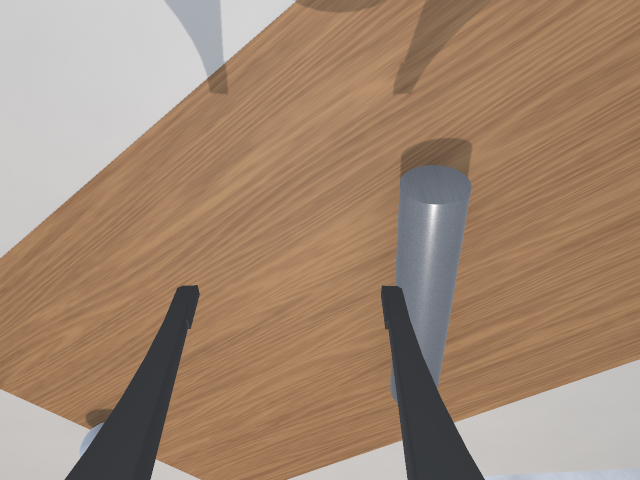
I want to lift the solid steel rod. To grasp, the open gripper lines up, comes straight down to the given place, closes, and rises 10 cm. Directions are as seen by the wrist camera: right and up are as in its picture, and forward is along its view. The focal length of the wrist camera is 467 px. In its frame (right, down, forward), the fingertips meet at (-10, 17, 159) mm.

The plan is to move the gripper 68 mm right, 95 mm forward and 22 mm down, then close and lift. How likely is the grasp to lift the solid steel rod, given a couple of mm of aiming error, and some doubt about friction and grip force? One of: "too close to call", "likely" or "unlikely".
too close to call

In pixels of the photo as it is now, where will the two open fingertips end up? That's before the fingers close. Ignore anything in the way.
(368, 311) and (482, 312)

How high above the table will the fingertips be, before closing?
20 mm
